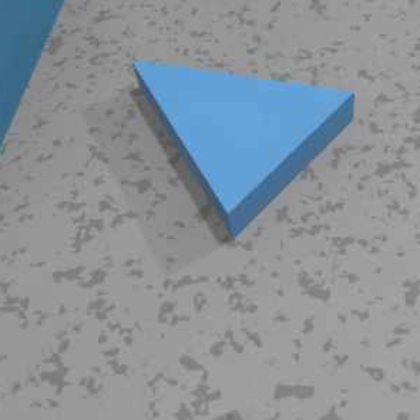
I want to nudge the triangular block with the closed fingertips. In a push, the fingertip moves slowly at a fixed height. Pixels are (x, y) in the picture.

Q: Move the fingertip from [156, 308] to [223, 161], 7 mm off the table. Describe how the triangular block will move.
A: It slides, and turns counterclockwise by about 10° (seen from above).
